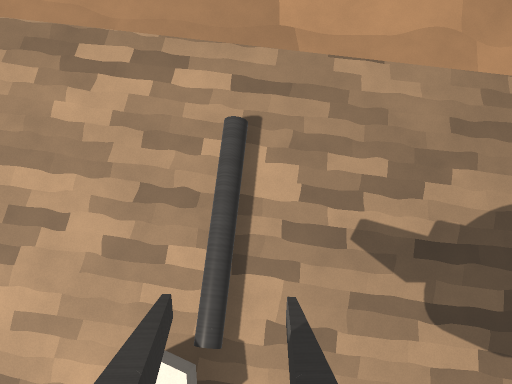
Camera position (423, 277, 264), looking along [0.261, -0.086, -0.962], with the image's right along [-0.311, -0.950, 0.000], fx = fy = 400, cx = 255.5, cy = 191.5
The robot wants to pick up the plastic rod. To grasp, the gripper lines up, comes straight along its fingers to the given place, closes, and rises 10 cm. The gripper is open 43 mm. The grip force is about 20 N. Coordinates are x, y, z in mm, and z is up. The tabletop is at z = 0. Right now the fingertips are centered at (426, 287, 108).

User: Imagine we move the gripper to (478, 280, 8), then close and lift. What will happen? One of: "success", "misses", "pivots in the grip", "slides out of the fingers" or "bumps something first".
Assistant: success

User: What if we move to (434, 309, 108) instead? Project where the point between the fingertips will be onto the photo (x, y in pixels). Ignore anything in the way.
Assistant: (166, 304)

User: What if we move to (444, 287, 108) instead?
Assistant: (215, 259)
